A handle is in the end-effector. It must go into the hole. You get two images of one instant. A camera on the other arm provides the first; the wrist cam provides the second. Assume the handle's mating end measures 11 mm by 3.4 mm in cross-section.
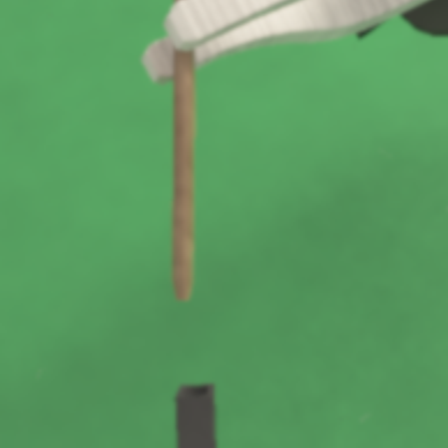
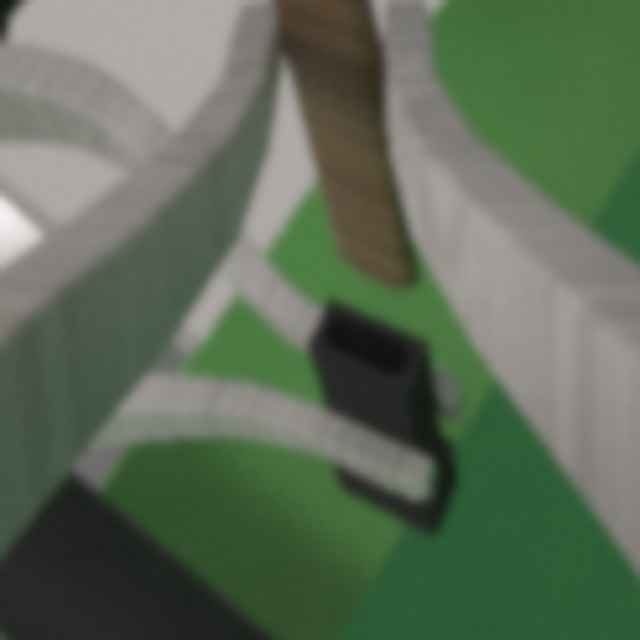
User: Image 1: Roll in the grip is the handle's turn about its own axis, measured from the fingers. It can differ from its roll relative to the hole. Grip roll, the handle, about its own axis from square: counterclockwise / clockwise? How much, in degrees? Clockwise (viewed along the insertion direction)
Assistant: 28° clockwise
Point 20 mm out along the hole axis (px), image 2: (351, 272)

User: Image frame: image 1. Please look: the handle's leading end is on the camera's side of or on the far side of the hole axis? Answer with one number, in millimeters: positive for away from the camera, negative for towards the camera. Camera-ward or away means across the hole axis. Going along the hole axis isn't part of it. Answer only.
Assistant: 3

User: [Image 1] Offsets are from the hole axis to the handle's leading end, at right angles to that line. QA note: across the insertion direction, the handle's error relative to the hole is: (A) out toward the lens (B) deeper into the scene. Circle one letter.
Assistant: B
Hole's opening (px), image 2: (367, 344)
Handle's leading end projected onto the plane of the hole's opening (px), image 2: (392, 337)
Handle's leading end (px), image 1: (182, 300)
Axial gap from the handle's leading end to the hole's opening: 18 mm
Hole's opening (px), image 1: (196, 390)
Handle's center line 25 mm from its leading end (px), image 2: (360, 177)
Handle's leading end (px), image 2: (380, 274)
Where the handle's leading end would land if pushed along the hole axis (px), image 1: (186, 388)
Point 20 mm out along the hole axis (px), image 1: (192, 288)

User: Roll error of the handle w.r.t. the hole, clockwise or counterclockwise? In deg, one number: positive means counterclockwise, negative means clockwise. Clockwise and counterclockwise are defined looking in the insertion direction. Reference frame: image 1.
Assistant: -2

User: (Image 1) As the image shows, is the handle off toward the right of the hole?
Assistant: No

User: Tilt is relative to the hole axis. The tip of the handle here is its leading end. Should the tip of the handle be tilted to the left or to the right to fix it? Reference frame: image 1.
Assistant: The tip should be tilted to the right.
